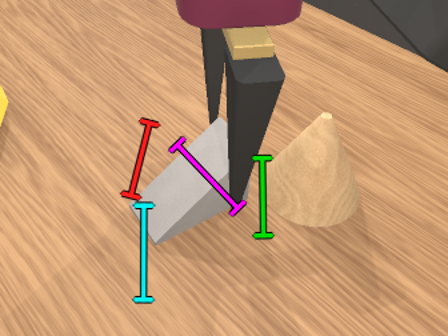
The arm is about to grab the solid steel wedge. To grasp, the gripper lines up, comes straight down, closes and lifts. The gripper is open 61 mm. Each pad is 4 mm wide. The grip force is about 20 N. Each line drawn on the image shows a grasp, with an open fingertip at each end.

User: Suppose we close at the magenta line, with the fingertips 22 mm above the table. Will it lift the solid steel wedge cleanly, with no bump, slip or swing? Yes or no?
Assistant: Yes
